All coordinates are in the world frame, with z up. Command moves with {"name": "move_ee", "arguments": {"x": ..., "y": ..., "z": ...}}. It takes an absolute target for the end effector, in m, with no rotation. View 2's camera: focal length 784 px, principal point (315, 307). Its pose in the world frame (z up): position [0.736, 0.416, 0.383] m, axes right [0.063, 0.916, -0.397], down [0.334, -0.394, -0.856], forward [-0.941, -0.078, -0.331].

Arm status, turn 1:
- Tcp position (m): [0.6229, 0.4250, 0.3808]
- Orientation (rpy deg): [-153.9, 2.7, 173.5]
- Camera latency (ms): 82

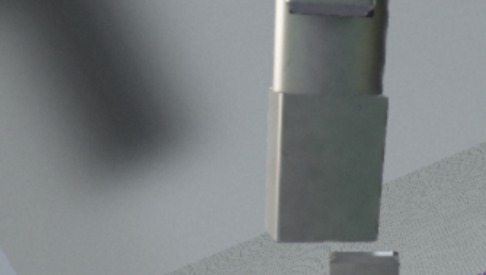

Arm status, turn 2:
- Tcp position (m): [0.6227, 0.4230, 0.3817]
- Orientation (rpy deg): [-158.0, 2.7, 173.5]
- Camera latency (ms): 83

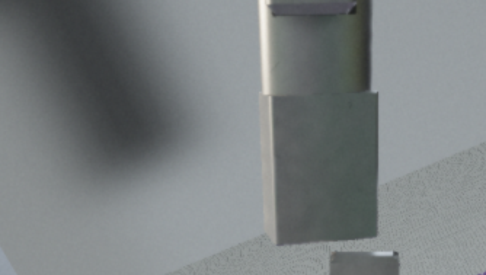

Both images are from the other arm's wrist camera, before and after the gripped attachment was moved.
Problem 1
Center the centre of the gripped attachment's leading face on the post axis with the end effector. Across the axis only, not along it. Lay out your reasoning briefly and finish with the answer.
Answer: Now at [0.6227, 0.4230, 0.3817]
Move by [0.0033, 0.0058, -0.0024]
x: 0.6227 + 0.0033 = 0.6260
y: 0.4230 + 0.0058 = 0.4288
z: 0.3817 - 0.0024 = 0.3793
Answer: {"name": "move_ee", "arguments": {"x": 0.6260, "y": 0.4288, "z": 0.3793}}
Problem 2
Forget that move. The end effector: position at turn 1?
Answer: [0.6229, 0.4250, 0.3808]
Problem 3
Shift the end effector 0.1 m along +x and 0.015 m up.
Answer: {"name": "move_ee", "arguments": {"x": 0.7227, "y": 0.4230, "z": 0.3967}}
